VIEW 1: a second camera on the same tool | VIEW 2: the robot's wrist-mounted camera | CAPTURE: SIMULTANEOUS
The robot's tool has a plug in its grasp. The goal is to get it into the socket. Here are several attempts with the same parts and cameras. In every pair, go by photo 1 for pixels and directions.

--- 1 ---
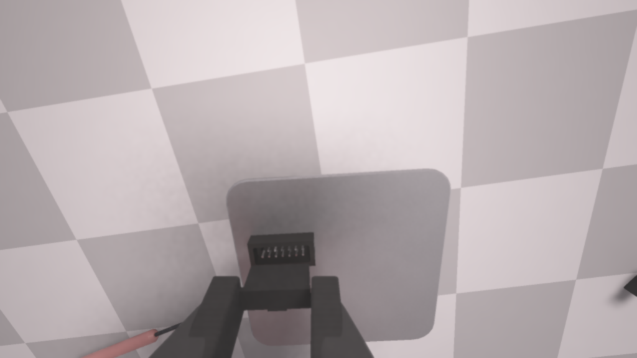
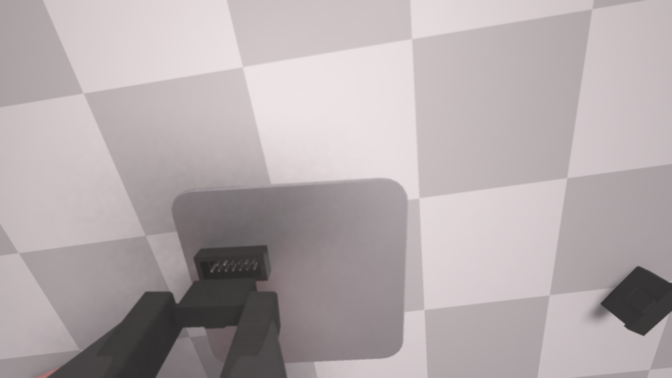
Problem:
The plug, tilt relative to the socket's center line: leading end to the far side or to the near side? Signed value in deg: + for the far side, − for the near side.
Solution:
0
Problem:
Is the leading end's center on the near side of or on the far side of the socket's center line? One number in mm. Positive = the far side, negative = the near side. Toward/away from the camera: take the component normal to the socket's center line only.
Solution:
3
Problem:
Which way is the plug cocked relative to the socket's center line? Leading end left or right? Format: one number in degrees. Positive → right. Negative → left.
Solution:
0
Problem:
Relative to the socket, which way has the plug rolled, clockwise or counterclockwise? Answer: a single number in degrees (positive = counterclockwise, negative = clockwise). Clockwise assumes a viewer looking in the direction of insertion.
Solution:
-1
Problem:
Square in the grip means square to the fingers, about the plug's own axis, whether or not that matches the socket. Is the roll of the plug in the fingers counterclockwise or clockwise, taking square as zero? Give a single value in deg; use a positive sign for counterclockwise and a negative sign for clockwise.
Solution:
3
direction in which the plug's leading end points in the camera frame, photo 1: [0.00, -0.34, 0.94]

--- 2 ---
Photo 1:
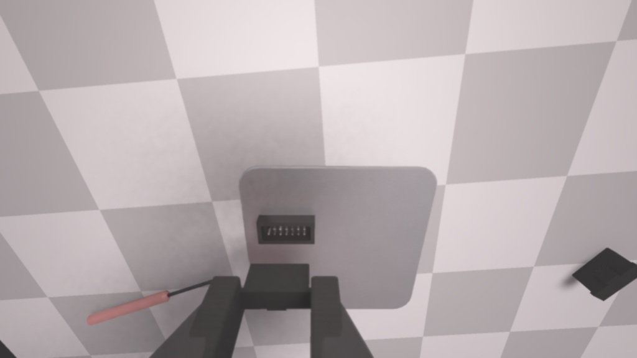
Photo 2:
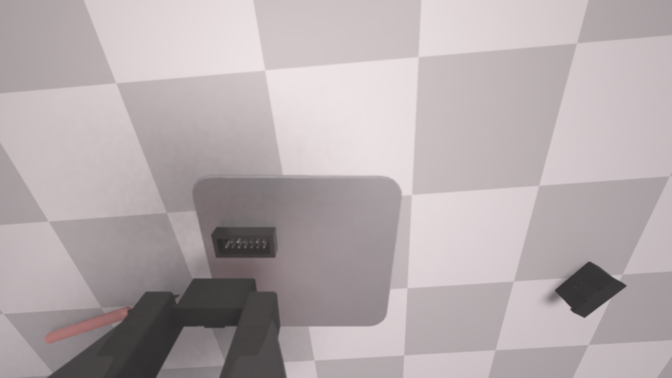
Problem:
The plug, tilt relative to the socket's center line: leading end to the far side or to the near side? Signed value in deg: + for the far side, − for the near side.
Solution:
0
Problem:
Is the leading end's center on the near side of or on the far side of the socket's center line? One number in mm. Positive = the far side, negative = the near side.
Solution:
0
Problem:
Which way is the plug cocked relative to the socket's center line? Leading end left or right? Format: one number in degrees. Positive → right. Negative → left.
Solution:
0
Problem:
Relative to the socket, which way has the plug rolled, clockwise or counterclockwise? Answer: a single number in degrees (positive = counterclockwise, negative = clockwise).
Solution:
0
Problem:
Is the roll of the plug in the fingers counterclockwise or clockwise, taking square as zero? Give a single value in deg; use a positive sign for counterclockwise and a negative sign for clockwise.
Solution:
0
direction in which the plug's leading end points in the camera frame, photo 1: [-0.01, -0.43, 0.90]

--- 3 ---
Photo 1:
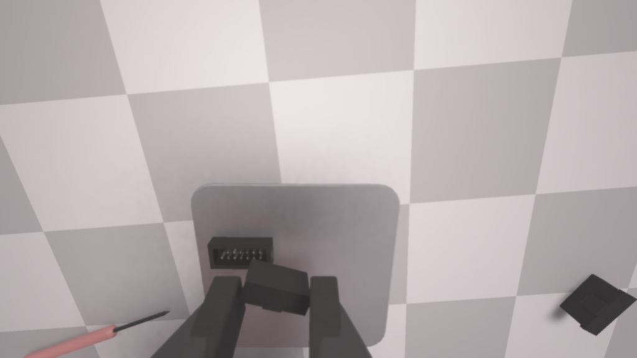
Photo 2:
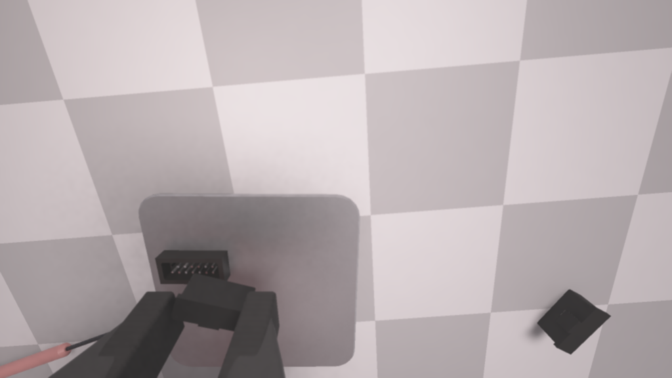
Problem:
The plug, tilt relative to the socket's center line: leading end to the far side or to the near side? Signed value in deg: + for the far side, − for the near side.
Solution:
2
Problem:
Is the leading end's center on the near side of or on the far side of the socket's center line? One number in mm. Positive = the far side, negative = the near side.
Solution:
-7
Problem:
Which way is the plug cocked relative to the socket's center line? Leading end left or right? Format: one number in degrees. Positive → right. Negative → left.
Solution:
-6
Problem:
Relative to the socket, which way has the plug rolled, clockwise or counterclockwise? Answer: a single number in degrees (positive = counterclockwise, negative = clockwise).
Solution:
-21
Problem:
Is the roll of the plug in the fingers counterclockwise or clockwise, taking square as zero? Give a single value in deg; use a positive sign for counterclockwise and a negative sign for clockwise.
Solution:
-21
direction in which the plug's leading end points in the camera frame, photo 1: [-0.12, -0.30, 0.95]
